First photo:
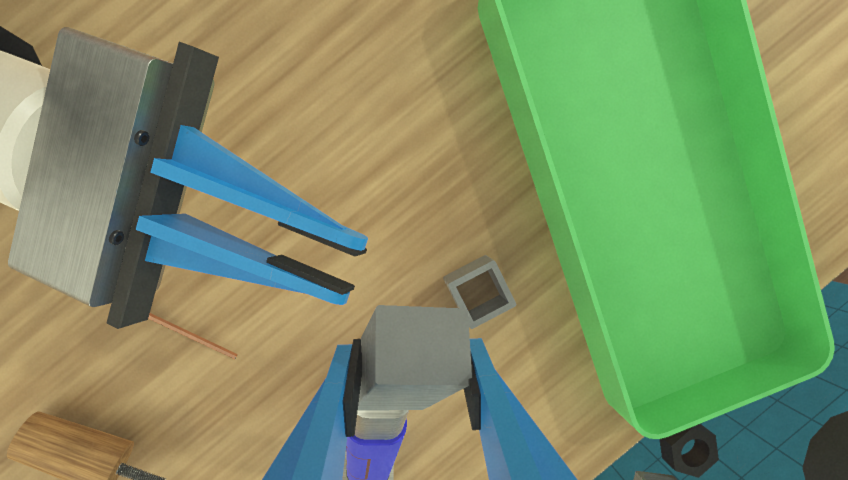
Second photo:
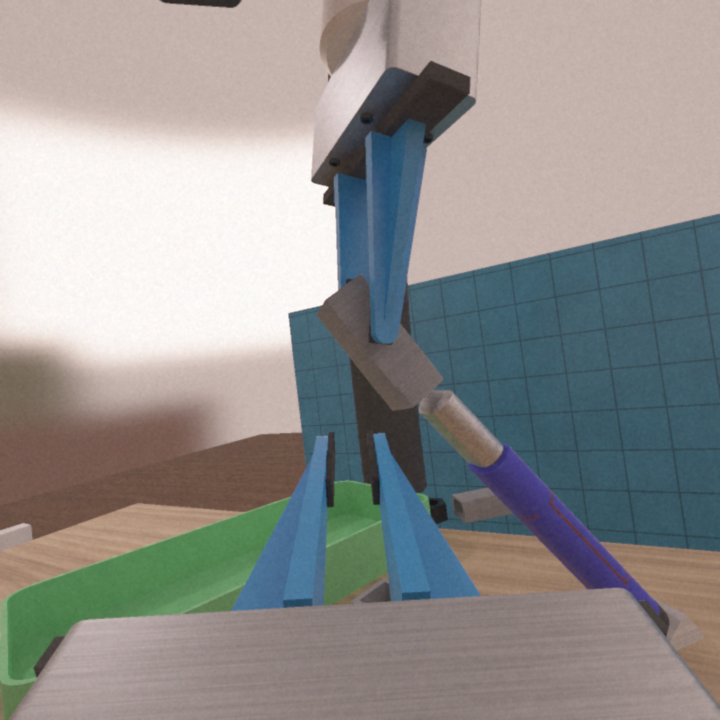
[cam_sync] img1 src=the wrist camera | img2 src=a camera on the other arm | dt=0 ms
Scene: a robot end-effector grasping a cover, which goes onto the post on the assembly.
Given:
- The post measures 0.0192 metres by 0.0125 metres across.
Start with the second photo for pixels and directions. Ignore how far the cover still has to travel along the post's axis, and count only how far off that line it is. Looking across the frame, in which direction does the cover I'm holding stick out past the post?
To the left.
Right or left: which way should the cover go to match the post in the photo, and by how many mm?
Right, 3.4 mm
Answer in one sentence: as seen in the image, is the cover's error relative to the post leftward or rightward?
Its error is leftward.
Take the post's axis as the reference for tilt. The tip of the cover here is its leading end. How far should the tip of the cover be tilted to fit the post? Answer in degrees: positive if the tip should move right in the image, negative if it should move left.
+6°
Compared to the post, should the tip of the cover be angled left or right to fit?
Right.
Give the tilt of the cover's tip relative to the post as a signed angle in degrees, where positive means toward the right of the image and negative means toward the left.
-6°
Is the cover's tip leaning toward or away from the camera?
It's leaning toward the camera.
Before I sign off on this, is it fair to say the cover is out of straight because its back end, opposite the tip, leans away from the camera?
Yes
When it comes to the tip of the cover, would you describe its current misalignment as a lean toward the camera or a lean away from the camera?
Toward
